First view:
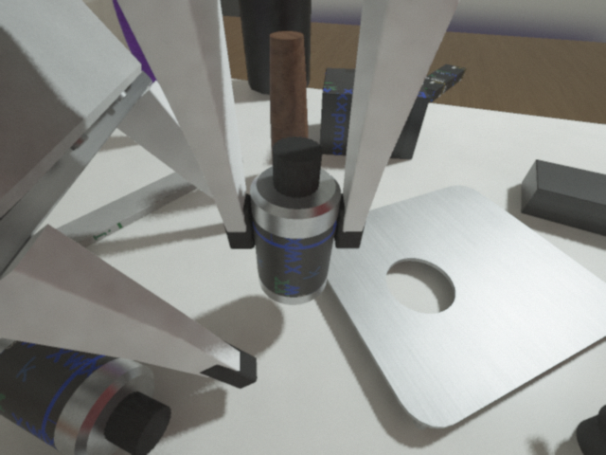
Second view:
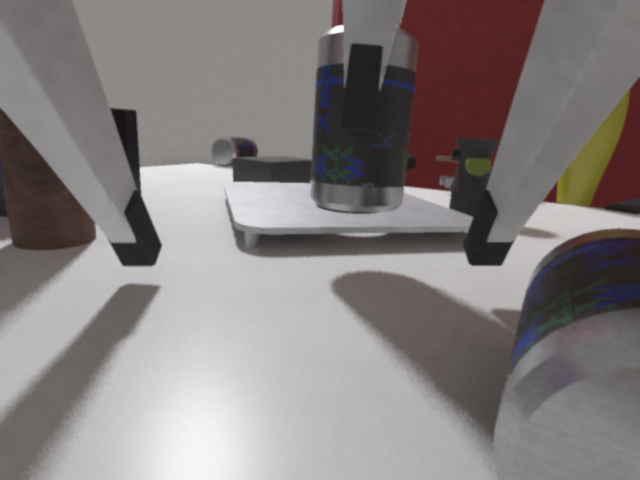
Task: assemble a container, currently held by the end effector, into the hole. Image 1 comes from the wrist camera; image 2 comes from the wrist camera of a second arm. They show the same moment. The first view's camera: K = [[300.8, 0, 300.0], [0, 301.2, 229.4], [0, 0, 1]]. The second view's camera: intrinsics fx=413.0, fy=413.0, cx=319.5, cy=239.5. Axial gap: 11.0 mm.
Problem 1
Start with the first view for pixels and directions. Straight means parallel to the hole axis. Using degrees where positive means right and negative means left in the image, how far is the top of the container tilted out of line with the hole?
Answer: 2°
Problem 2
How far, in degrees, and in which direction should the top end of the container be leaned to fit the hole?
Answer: 2° to the left
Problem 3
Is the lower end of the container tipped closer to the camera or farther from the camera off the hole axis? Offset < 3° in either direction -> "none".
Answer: none
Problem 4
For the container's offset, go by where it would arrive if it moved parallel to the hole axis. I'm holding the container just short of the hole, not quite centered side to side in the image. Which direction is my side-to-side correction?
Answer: Rightward.
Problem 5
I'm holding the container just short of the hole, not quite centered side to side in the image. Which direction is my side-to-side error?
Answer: Leftward.
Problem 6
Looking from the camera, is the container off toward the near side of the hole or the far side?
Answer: Near side
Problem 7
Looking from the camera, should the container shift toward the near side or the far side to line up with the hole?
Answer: Far side
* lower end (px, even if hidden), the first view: (292, 278)
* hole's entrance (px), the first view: (420, 283)
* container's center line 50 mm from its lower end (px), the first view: (296, 180)
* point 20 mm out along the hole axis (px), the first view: (433, 255)
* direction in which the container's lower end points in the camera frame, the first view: [-0.04, 0.71, 0.70]
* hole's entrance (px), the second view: (350, 207)
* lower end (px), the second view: (355, 206)
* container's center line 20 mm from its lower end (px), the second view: (360, 140)
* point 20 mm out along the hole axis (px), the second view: (353, 162)
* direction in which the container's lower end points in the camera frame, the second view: [-0.06, 0.97, 0.22]
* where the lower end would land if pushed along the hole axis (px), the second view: (352, 240)
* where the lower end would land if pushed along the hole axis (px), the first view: (293, 292)
